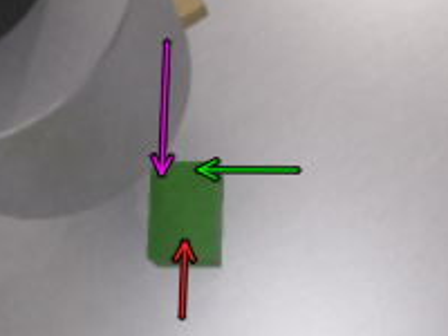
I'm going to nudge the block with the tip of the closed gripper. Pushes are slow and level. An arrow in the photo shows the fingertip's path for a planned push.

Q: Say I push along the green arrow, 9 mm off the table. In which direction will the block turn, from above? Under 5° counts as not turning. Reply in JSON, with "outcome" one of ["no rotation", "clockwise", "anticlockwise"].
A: {"outcome": "anticlockwise"}
